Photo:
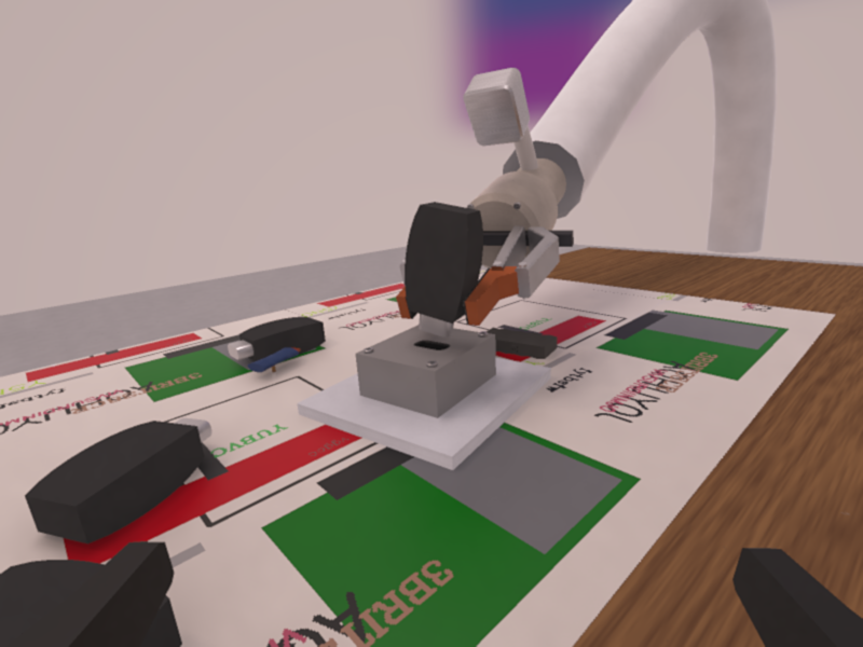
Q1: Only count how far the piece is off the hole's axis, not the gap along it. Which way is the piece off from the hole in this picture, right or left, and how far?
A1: Right, 2.6 mm
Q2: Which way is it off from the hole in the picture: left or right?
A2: Right
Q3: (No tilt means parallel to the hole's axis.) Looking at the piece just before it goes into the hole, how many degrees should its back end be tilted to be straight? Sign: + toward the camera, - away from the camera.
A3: -7°
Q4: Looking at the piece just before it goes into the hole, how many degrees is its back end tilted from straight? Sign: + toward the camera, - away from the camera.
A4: +7°
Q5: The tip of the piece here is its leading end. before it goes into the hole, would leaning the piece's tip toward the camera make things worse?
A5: no
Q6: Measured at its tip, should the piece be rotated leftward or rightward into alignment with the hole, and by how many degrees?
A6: Rightward, 9°
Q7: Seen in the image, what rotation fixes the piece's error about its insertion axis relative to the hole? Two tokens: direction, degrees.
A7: clockwise 8
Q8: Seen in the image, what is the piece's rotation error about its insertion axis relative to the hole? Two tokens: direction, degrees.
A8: anticlockwise 8
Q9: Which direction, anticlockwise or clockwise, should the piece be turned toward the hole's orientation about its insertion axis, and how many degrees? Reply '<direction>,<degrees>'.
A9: clockwise,8
